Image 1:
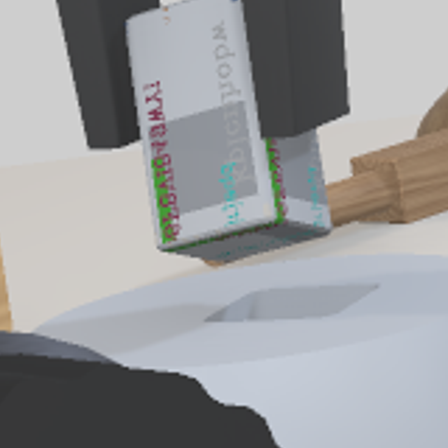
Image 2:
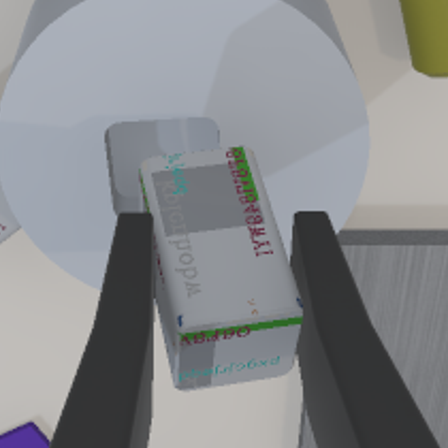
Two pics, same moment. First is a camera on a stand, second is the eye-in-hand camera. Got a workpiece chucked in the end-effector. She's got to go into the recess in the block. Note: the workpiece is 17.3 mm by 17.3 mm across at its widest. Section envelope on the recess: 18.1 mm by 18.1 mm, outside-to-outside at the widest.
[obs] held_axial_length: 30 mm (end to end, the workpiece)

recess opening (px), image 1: (292, 302)
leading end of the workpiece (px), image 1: (245, 242)
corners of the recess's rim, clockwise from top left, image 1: (196, 323), (254, 289), (385, 282), (332, 317)
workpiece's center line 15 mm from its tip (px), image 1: (227, 126)
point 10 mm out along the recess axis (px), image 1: (280, 224)
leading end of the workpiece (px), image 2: (194, 188)
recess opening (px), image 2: (165, 170)
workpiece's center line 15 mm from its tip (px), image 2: (215, 265)
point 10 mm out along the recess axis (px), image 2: (165, 202)
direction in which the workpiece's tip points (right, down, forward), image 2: [-0.21, -0.76, 0.62]
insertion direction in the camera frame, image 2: [-0.04, -0.52, 0.85]
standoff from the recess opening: 8 mm
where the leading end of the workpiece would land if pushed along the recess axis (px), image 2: (193, 162)
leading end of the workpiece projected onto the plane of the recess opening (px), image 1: (254, 306)

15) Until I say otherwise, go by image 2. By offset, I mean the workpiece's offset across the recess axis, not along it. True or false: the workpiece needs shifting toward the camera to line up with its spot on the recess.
False

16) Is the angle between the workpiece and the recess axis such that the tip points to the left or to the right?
left

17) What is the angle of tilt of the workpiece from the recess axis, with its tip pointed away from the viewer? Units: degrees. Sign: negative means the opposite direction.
-19

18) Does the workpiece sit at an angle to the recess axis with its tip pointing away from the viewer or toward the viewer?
toward

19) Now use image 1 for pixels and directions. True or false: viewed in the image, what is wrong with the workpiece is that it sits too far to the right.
False

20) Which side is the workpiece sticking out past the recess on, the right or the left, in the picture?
left
